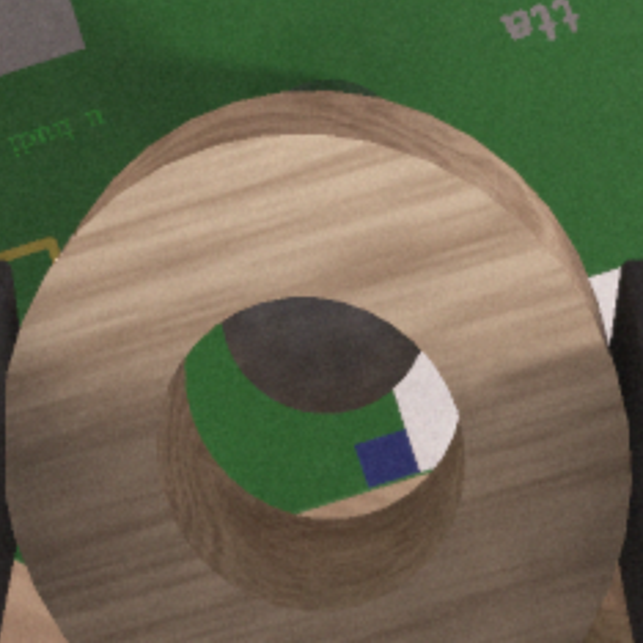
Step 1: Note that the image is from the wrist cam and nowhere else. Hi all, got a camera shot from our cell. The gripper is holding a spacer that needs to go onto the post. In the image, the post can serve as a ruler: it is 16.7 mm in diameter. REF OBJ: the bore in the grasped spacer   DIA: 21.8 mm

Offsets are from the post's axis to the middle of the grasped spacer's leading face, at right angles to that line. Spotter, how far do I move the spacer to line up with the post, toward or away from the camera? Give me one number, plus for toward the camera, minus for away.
+4.0 mm

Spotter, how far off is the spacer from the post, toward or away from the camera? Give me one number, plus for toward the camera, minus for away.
-4.0 mm

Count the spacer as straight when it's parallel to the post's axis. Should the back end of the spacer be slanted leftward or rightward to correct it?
It should be slanted rightward.

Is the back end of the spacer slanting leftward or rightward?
It slants leftward.

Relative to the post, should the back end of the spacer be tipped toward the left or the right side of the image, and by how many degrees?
Toward the right side, 4 degrees
